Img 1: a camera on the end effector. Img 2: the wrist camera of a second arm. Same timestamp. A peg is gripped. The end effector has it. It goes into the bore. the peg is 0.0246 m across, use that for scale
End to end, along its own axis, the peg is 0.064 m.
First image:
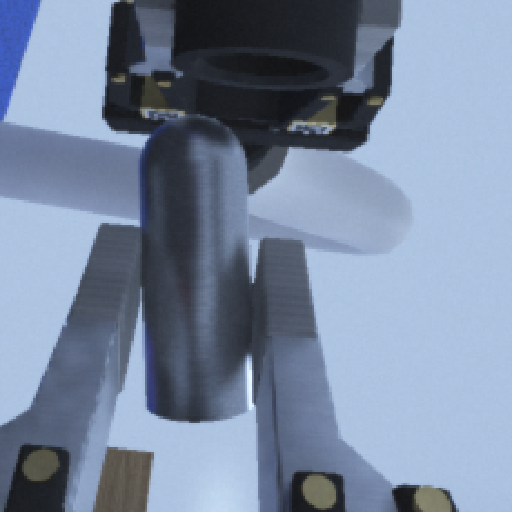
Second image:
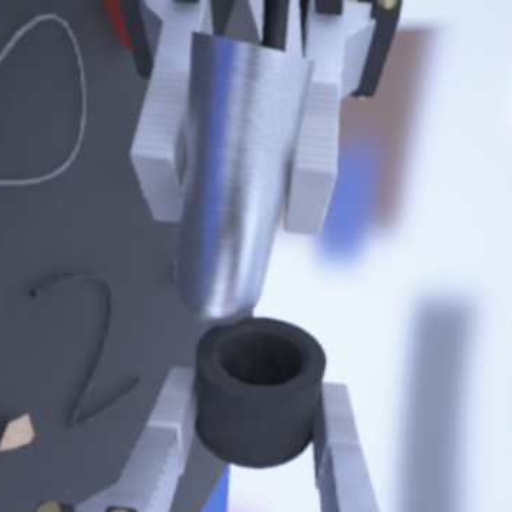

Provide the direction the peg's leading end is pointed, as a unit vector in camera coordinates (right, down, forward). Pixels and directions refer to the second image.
[-0.19, 0.78, 0.59]
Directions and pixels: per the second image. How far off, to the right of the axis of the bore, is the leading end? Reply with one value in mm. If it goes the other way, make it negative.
-14.8
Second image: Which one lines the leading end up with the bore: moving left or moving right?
Right
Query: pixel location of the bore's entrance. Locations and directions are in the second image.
[261, 351]
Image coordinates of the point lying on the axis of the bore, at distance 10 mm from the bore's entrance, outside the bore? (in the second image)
[264, 325]
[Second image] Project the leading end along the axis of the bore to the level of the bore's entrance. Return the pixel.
[214, 347]
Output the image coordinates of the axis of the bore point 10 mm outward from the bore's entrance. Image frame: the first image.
[256, 115]
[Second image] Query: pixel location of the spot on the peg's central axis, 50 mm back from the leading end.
[243, 128]
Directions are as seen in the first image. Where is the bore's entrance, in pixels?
[260, 71]
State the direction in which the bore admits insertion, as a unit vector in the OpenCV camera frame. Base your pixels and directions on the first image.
[0.09, -1.00, 0.03]
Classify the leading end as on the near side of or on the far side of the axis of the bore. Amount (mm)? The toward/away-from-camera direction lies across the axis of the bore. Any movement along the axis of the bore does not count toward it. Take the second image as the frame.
Far side, 1.1 mm
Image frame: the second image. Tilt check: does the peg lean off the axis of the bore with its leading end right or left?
Left
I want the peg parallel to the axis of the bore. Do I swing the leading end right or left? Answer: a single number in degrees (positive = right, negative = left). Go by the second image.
7
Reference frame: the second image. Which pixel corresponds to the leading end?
[214, 316]
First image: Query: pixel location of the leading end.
[191, 116]
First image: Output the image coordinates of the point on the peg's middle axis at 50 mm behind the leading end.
[198, 337]
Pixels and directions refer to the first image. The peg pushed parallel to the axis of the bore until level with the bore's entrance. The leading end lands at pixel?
[195, 66]
